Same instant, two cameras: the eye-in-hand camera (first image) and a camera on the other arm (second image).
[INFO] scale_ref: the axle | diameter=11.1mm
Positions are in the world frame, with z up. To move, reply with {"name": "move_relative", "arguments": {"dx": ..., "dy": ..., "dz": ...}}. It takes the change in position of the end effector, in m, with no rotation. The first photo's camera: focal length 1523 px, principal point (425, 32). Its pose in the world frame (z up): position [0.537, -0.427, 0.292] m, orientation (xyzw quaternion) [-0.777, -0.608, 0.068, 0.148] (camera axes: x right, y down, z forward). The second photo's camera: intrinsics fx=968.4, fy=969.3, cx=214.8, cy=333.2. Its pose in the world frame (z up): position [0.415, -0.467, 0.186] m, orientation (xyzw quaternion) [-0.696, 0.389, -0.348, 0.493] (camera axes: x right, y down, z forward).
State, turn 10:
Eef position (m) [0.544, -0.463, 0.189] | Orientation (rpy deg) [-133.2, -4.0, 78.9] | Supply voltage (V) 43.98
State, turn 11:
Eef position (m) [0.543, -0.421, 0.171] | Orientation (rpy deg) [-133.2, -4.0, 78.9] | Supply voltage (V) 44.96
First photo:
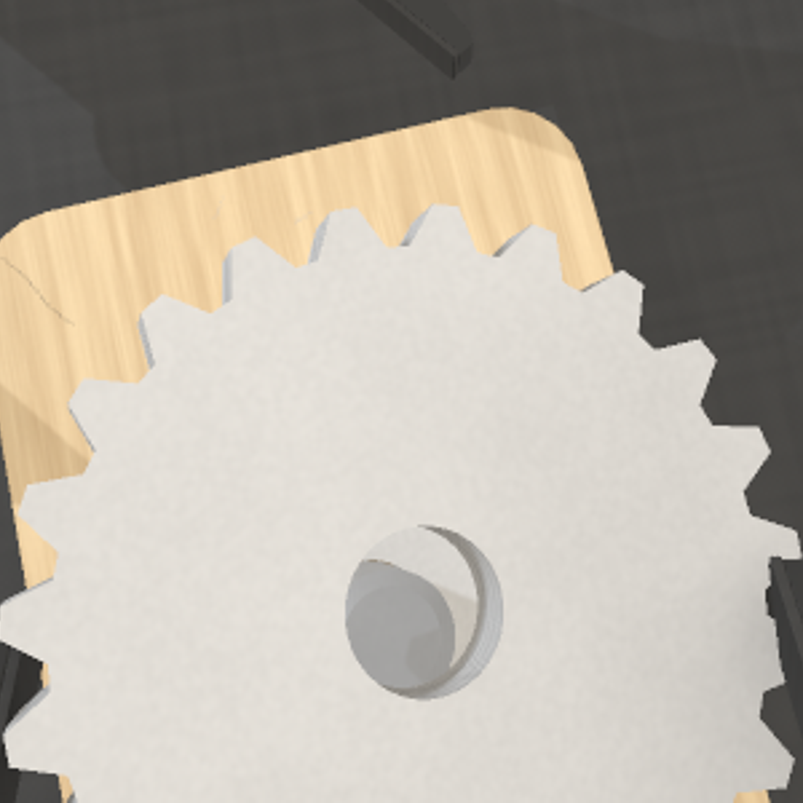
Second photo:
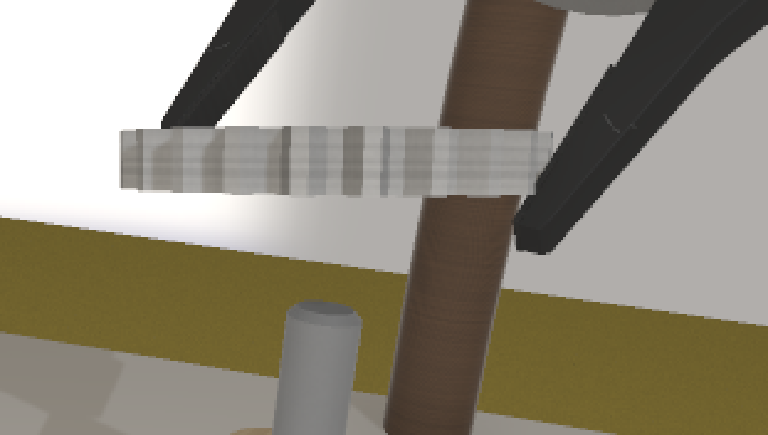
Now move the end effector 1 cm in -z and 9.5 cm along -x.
{"name": "move_relative", "arguments": {"dx": -0.095, "dy": 0.000, "dz": -0.010}}
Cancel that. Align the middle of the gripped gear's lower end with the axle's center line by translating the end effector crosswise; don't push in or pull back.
{"name": "move_relative", "arguments": {"dx": 0.003, "dy": -0.001, "dz": 0.000}}
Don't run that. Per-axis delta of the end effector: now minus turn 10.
[-0.001, 0.042, -0.018]
